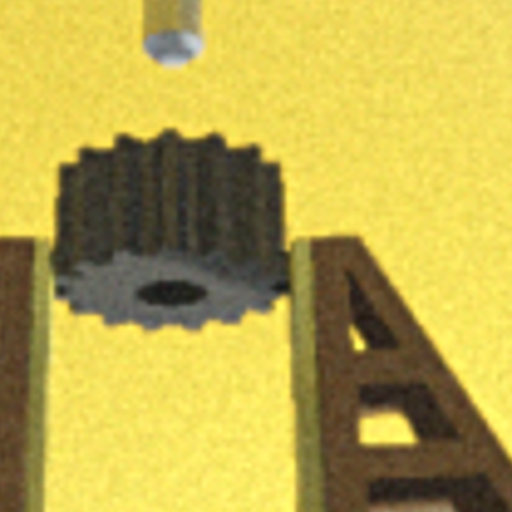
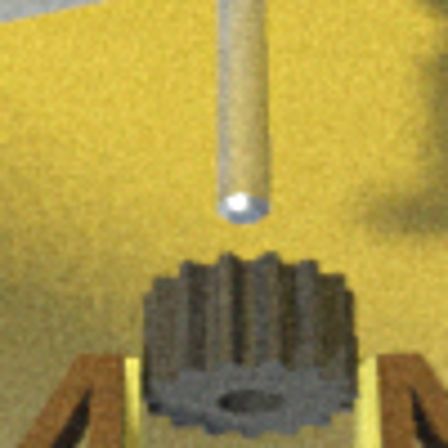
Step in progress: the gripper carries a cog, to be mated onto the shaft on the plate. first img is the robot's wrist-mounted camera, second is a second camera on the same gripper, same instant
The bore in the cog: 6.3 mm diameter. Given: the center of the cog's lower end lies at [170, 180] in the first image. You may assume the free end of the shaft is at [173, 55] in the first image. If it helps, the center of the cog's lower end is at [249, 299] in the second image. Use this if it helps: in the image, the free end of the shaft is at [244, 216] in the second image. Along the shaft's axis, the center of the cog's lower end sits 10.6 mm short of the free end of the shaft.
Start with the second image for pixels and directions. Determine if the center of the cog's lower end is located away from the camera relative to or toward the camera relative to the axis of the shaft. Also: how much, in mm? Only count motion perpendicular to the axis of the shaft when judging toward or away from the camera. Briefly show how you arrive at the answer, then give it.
The second image: leading end at [249, 299], shaft at [244, 216]
The first image: leading end at [170, 180], shaft at [173, 55]
Let g be the gap along the axis, d the offset away from the second image's camera, and s the offset to the right in the second image
s ≈ 0.4 mm
In the second image it looks 7.8 mm out along the axis: 0.89 g + 0.47 d = 7.8
In the first image it looks 10.8 mm out along the axis: 0.85 g - 0.52 d = 10.8
Solving: g = 10.6 mm, d = -3.5 mm
Final answer: toward, 3.5 mm
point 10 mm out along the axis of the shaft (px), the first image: [174, 156]
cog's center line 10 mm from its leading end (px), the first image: [171, 288]
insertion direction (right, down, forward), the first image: [0.00, -0.80, 0.60]
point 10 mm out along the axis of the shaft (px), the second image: [245, 307]
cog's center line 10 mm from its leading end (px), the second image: [250, 397]
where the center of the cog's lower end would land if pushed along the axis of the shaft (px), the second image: [248, 200]
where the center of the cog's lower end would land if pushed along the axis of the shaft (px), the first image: [168, 75]
